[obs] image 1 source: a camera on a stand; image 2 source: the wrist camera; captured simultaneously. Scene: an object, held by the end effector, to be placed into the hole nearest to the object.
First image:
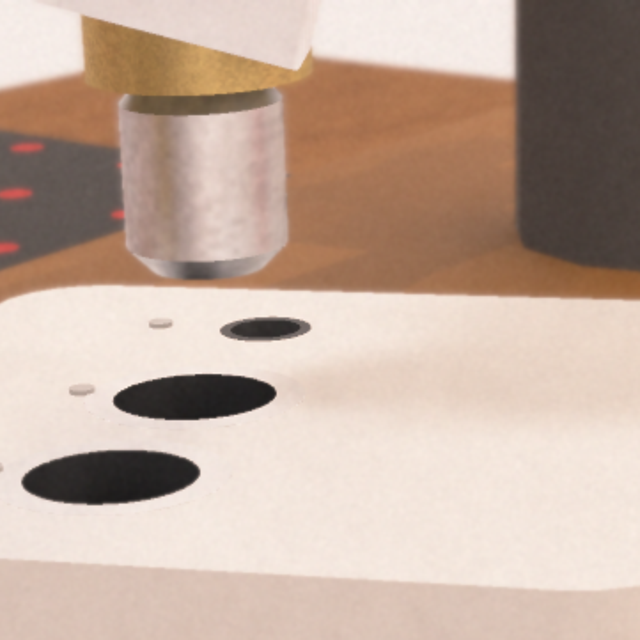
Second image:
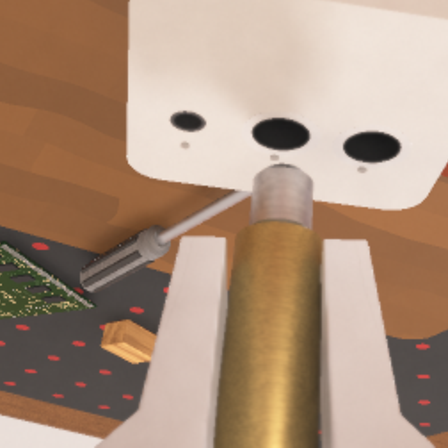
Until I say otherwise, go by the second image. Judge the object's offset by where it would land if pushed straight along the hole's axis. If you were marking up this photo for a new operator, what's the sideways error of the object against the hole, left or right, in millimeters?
Right, 1.2 mm
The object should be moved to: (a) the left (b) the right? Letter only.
a
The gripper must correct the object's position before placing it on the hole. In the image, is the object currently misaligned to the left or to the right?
To the right
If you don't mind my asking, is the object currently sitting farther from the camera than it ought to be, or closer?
closer
